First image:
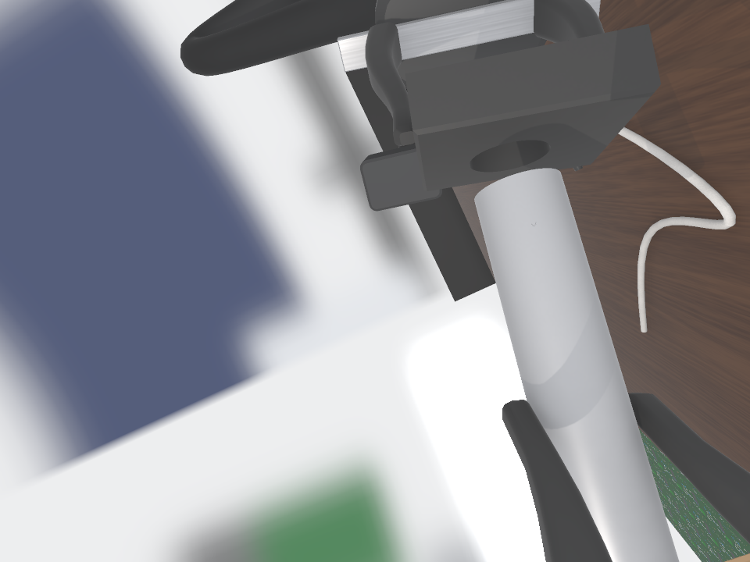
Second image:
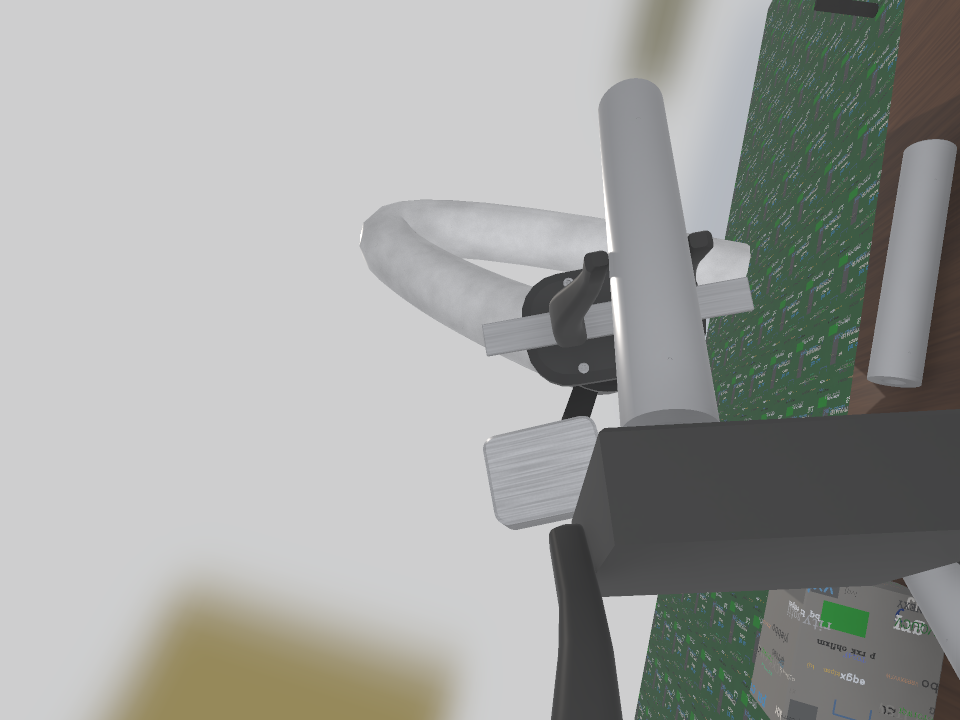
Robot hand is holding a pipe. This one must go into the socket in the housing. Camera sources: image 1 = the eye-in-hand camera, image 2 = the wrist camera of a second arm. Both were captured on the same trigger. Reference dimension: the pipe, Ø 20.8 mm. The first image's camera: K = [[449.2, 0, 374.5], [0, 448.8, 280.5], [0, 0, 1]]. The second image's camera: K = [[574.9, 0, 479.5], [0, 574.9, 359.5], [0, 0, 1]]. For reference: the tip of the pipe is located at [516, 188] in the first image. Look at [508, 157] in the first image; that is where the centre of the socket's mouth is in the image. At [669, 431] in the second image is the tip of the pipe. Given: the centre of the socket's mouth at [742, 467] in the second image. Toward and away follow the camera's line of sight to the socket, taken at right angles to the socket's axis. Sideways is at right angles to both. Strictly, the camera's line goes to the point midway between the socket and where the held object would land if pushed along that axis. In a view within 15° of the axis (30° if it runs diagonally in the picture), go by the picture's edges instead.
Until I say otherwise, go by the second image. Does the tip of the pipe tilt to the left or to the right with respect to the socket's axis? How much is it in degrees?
Left, 4.0°
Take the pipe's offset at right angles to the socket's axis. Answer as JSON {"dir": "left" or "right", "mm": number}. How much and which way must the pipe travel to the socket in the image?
{"dir": "right", "mm": 11.3}
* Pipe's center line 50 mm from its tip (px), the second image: [648, 260]
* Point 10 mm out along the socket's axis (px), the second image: [727, 412]
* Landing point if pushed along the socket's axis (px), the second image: [685, 506]
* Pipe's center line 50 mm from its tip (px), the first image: [574, 395]
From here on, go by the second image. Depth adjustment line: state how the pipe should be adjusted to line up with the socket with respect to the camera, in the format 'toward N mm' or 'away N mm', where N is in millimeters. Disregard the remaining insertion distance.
toward 21.3 mm
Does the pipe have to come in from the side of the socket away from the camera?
Yes
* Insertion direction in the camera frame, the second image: [0.03, 0.87, -0.49]
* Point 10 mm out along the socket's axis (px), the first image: [514, 189]
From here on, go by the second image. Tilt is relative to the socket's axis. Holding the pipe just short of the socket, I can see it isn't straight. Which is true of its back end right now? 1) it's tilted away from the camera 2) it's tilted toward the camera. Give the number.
1
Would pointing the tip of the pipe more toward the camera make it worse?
Yes
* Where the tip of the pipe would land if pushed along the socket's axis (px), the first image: [506, 124]
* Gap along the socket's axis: 16.4 mm
